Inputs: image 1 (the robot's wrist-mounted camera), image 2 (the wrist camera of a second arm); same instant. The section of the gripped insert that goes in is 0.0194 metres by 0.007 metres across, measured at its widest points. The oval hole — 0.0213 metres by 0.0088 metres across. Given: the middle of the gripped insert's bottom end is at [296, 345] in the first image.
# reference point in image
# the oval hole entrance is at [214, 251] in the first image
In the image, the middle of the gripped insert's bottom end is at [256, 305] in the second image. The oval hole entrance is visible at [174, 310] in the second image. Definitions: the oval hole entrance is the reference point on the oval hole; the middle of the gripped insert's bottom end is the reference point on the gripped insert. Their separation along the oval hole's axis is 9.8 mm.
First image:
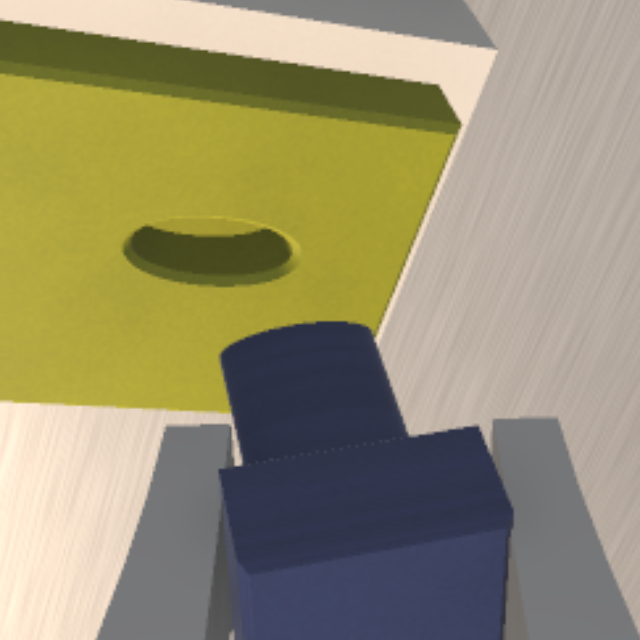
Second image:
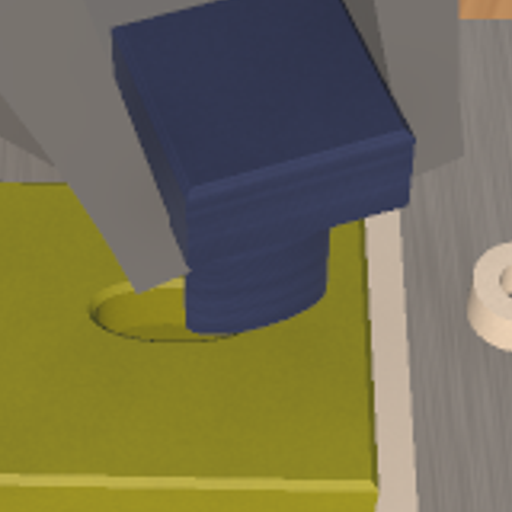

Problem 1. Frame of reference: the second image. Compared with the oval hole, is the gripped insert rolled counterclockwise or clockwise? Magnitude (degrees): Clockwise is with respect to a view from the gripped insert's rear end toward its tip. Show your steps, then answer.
Across its tip, its midline runs from [187, 325] to [323, 286]
Matched to the oval hole, that would run from [184, 306] to [328, 305]
So it's rolled about 19° counterclockwise
So: Counterclockwise, 19°
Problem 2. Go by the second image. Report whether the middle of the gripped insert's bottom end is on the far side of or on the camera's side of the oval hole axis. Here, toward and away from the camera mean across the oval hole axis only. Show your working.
The second image: tip at [256, 305], oval hole at [174, 310]
The first image: tip at [296, 345], oval hole at [214, 251]
Let g be the gap along the axis, d the offset away from the second image's camera, and s the offset to the right in the second image
s ≈ 10.8 mm
In the second image it looks 1.1 mm out along the axis: 0.58 g + 0.81 d - 0.02 s = 1.1
In the first image it looks 14.2 mm out along the axis: 0.63 g - 0.65 d + 0.42 s = 14.2
Solving: g = 9.8 mm, d = -5.4 mm
So: Camera's side
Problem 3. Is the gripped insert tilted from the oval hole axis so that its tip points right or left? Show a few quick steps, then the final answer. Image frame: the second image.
Tip at [256, 305]
30 mm back along its center line: [259, 158]
If it were straight, that would be at [271, 158]
The difference has a component of 12.0 px left
At about 8.41 px/mm, that's 12.0 / 8.41 = 1.4 mm
Its rear end leans asin(1.4 / 30) = 3° that way, so its tip points right
So: Right
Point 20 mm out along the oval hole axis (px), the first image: [247, 358]
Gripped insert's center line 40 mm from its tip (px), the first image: [370, 600]
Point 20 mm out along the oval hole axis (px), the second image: [178, 218]
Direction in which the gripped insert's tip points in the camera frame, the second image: [0.00, 0.54, 0.84]
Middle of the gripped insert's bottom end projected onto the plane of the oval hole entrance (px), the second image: [251, 348]
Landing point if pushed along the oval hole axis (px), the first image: [279, 296]
